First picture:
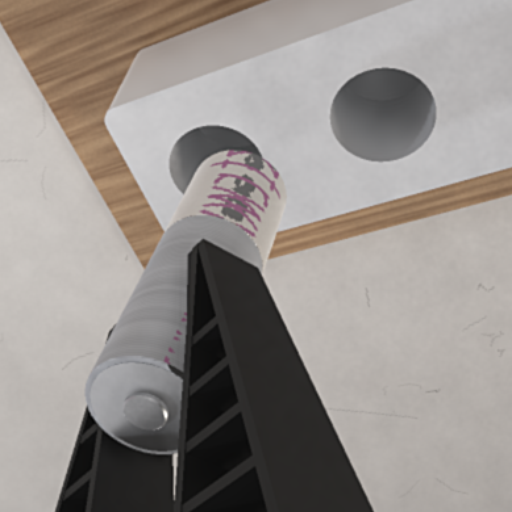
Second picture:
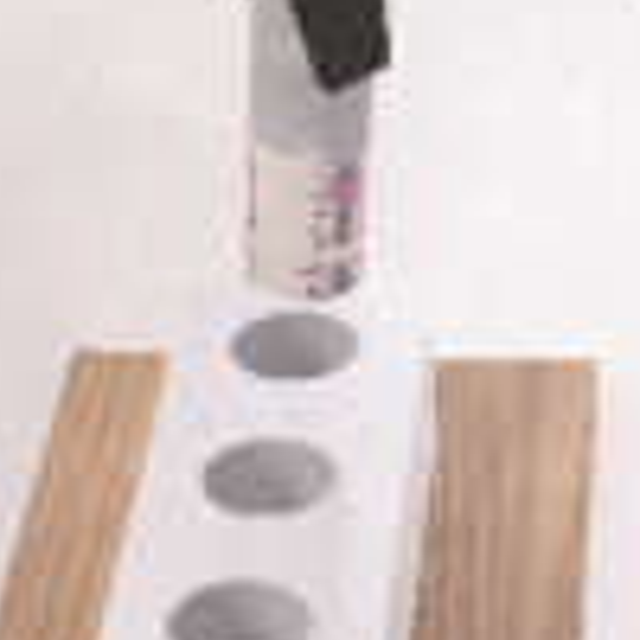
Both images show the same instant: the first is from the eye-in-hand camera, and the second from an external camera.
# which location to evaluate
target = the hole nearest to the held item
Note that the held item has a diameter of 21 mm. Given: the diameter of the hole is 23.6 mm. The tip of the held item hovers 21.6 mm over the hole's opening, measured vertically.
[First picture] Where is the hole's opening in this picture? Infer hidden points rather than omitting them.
(216, 168)
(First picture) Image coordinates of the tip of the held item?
(239, 192)
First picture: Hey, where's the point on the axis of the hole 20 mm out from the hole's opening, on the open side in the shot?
(203, 214)
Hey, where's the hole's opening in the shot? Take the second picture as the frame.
(294, 345)
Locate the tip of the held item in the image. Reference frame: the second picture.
(302, 273)
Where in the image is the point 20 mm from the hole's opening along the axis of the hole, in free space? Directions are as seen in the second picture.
(289, 250)
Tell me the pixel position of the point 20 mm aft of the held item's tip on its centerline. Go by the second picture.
(307, 170)
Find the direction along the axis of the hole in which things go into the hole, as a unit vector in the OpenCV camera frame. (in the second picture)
[0.05, 0.80, 0.59]
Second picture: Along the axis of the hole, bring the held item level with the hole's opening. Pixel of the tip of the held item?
(308, 378)
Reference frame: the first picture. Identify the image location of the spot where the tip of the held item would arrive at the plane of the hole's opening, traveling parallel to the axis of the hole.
(251, 143)
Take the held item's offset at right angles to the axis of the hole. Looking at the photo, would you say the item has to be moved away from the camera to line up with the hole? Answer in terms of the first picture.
Yes
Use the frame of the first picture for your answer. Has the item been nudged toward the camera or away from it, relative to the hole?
Toward it
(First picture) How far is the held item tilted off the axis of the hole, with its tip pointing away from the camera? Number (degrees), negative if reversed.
1
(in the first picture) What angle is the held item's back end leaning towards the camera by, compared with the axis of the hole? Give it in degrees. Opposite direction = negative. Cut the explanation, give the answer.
1
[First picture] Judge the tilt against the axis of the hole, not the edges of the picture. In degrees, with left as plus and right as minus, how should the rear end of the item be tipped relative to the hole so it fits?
-5°
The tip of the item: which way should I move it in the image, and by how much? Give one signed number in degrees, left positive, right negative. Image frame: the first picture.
5°
